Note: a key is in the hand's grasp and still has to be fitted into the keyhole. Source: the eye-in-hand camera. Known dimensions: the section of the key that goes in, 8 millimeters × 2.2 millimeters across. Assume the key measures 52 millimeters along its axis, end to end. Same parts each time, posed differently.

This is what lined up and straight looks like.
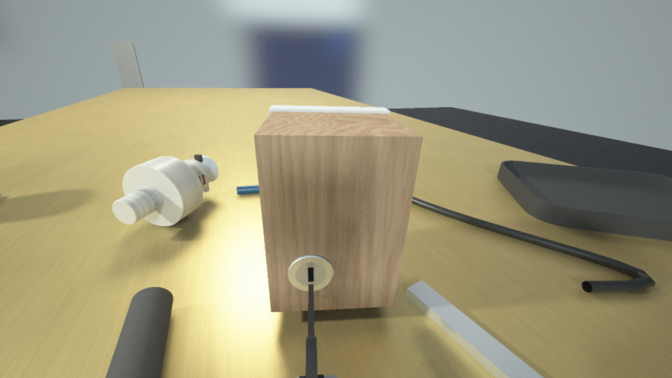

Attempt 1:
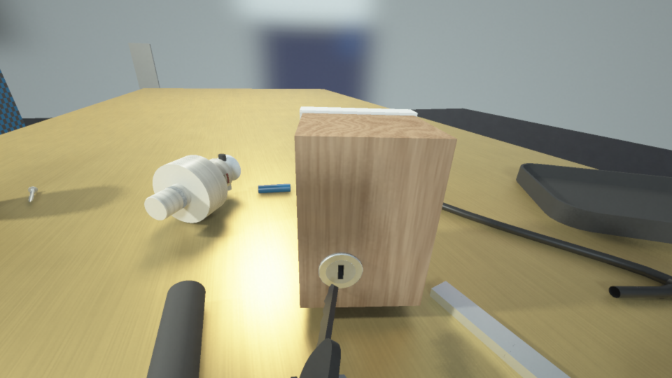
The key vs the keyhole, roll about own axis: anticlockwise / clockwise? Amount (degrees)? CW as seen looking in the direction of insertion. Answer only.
Clockwise, 29°
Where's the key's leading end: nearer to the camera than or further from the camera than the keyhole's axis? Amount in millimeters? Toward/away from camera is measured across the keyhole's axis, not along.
Nearer, 1.4 mm
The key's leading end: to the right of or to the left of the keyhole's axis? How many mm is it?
Left, 4.2 mm
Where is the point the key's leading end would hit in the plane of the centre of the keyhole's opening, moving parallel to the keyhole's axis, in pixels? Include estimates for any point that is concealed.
x=331, y=270
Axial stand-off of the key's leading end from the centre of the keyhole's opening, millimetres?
9.9 mm

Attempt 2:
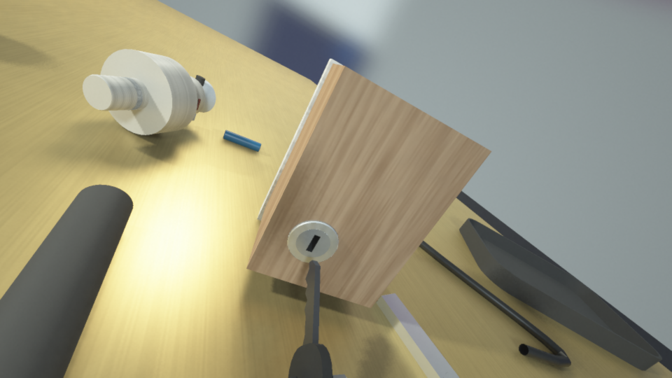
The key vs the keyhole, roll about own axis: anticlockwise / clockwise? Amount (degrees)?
Clockwise, 2°
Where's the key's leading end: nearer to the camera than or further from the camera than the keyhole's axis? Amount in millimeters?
Further, 3.2 mm
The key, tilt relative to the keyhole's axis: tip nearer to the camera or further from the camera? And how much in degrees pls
Nearer, 26°
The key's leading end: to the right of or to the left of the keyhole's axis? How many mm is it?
Left, 0.1 mm
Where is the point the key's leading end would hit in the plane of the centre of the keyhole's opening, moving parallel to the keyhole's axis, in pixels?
x=313, y=249
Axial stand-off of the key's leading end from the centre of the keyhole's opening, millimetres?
7.1 mm

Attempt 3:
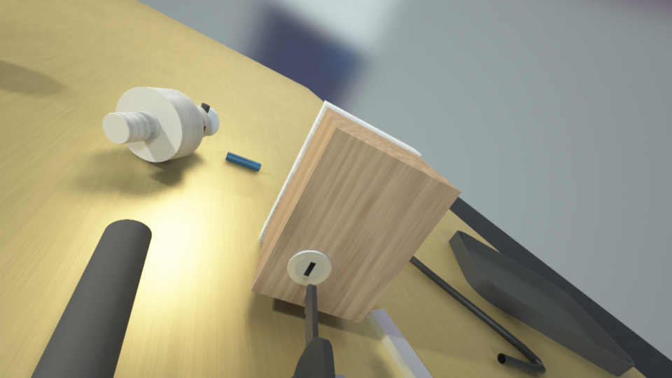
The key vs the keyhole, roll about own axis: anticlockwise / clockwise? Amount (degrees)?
0°
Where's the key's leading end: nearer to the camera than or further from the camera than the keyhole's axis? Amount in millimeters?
0.0 mm
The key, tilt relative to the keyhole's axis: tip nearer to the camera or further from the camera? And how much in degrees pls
0°
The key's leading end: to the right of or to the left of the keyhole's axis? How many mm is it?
0.0 mm
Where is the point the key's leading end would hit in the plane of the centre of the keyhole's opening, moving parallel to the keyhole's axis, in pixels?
x=309, y=269
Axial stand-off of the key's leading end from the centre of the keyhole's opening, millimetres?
10.6 mm

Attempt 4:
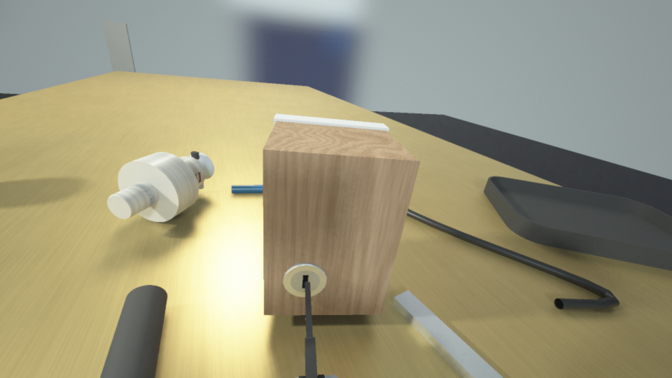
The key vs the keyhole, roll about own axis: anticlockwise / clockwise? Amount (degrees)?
Anticlockwise, 4°
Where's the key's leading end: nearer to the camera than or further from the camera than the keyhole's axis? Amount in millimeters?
Nearer, 9.0 mm
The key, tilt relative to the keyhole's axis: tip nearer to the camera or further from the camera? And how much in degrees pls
Nearer, 2°
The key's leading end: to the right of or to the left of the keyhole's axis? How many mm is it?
Right, 1.0 mm
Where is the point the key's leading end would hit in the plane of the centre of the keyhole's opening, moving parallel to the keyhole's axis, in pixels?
x=307, y=266
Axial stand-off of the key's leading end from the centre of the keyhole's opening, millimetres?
10.5 mm

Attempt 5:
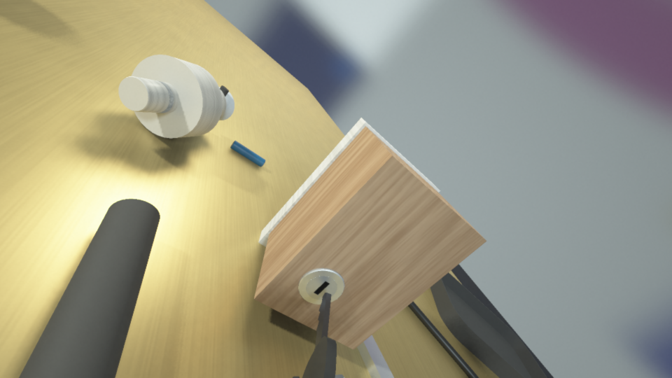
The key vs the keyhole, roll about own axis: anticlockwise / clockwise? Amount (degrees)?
Anticlockwise, 16°
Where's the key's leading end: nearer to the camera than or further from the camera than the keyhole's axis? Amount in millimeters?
Further, 1.5 mm
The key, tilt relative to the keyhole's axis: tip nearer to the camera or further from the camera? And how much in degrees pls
Further, 8°
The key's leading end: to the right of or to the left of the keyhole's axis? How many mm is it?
Right, 1.6 mm
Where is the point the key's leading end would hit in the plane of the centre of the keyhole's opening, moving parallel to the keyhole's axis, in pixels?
x=325, y=290
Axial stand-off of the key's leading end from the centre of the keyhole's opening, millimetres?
3.2 mm

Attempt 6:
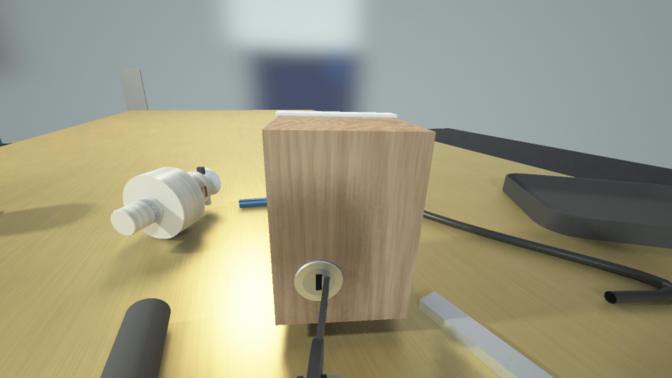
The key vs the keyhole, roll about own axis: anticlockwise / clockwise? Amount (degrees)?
0°
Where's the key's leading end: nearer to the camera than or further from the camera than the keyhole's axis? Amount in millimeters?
Nearer, 2.2 mm
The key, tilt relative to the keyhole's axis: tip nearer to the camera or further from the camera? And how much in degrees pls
Nearer, 12°
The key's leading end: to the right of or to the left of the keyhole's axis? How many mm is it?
Right, 3.7 mm
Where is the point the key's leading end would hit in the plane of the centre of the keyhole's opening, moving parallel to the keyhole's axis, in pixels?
x=327, y=277
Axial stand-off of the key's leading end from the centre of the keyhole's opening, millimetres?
0.6 mm

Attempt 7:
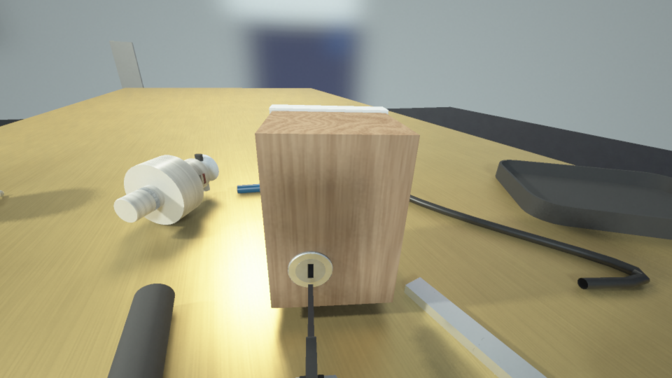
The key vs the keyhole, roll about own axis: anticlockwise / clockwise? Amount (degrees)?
0°
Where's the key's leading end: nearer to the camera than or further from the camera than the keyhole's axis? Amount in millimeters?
0.0 mm
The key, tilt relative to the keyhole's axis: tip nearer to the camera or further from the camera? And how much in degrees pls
0°
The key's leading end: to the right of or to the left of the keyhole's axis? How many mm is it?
Left, 0.1 mm
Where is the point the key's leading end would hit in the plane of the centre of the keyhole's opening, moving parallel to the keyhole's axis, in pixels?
x=310, y=271
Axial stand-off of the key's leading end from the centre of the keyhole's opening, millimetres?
9.5 mm
